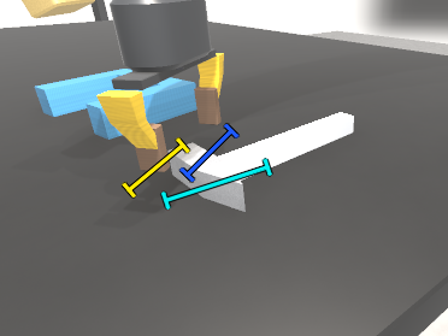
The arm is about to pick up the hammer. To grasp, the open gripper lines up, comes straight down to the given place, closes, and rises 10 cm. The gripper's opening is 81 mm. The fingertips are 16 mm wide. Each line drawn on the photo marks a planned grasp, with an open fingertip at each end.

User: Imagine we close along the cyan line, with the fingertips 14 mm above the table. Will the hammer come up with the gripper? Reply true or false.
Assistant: true
